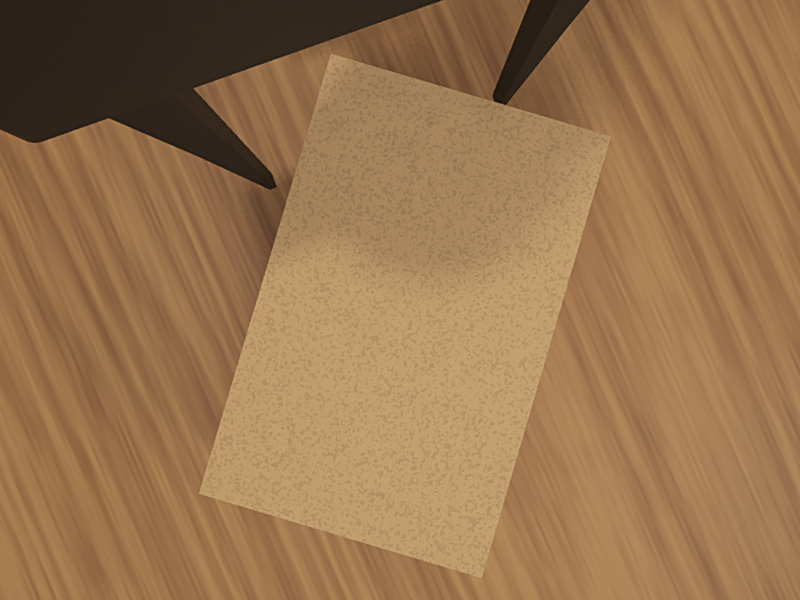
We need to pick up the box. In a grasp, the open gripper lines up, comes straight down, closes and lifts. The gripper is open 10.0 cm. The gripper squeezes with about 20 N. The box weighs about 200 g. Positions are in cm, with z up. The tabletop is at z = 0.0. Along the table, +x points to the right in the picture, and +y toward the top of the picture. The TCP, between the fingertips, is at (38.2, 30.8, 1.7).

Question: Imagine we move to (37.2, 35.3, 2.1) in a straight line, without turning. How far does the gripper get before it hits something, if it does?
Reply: All the way
